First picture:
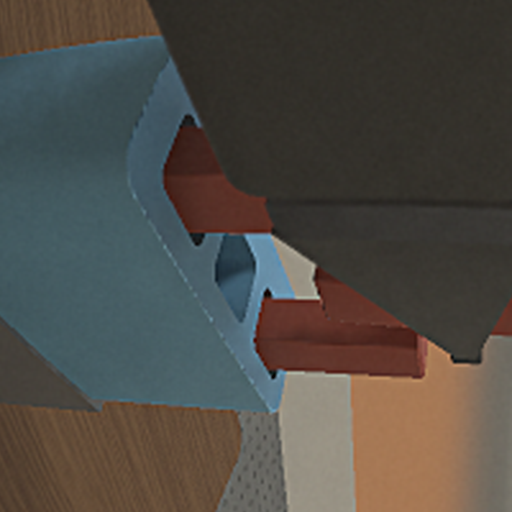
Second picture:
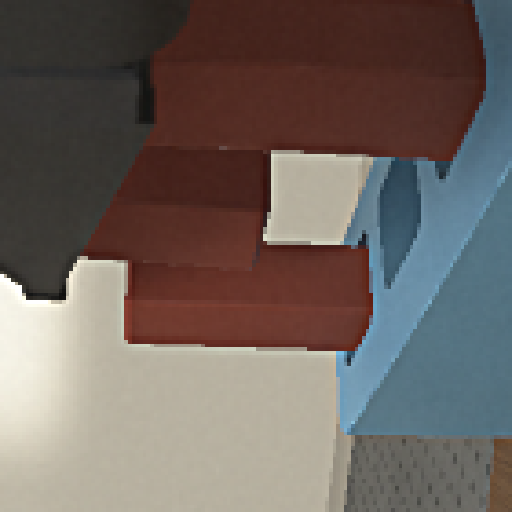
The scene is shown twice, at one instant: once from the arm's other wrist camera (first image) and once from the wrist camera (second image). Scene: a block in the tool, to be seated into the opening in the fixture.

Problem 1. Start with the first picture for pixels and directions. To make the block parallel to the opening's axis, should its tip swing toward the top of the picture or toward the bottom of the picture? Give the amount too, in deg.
down, 2 degrees

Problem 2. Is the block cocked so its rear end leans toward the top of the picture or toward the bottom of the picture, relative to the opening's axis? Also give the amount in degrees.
down, 2 degrees

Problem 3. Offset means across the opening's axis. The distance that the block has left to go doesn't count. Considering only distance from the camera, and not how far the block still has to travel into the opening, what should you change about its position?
Move it closer to the camera

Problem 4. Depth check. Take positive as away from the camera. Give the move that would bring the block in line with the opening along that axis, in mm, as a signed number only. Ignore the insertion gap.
-1.4
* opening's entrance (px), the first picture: [236, 269]
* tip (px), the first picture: [324, 277]
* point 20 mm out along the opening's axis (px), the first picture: [318, 272]
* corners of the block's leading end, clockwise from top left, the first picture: [323, 235], [335, 276], [326, 317], [312, 278]
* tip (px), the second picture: [263, 207]
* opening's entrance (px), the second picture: [397, 209]
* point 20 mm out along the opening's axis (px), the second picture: [272, 203]
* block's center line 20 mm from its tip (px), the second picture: [134, 198]
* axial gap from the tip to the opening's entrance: 21.2 mm
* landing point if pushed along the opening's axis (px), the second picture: [395, 214]
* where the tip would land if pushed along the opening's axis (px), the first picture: [238, 274]

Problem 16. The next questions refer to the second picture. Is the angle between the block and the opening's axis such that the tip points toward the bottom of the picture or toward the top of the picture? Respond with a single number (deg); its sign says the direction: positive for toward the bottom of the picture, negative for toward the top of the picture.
2
